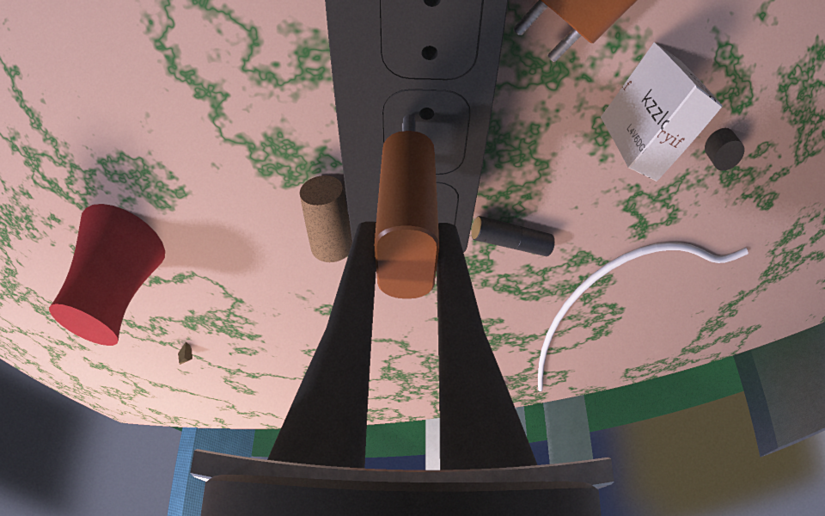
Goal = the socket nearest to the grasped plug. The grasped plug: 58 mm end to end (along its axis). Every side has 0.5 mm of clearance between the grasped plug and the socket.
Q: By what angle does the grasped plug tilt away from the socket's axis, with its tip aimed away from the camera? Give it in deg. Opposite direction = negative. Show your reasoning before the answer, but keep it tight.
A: Tip at (408, 139)
50 mm back along its center line: (406, 244)
If it were straight, that would be at (406, 243)
The difference has a component of 0.4 px further from the camera
At about 2.21 px/mm, that's 0.4 / 2.21 = 0.2 mm
Its back end leans asin(0.2 / 50) = 0° that way
=> 0
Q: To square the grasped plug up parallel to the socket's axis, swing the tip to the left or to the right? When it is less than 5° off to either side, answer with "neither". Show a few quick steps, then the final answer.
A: Tip at (408, 139)
50 mm back along its center line: (406, 244)
If it were straight, that would be at (406, 243)
The difference has a component of 0.0 px to the left
At about 3.47 px/mm, that's 0.0 / 3.47 = 0.0 mm
Its back end leans asin(0.0 / 50) = 0° that way
=> neither
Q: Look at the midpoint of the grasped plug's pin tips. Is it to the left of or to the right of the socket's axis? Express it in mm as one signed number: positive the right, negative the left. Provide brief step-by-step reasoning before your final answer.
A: Tip at (408, 139), socket at (425, 134)
Gap along the axis ≈ 1.7 mm
Pushed straight in, it lands at (408, 137)
Its miss has a component of 16.9 px to the left
Scale that way ≈ 2.68 px/mm
Offset = 16.9 / 2.68 = 6.3 mm
=> -6.3
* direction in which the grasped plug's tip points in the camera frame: [0.02, -0.79, 0.61]
